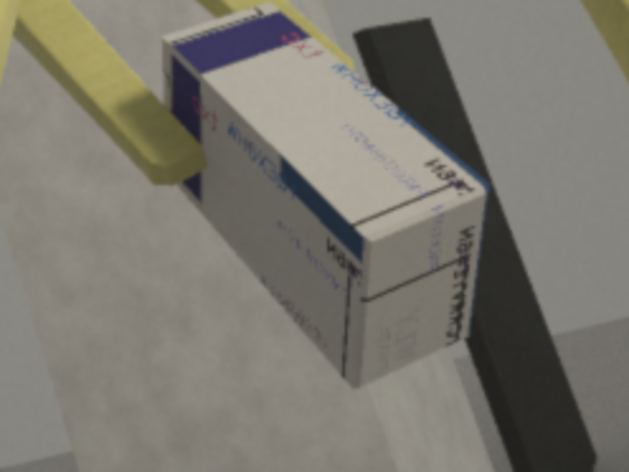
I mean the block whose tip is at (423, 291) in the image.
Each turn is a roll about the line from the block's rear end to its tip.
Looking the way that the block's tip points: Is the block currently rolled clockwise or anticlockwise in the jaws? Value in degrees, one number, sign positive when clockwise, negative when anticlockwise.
-9
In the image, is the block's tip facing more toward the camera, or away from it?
Toward
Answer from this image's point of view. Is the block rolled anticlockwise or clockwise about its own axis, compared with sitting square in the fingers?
Clockwise
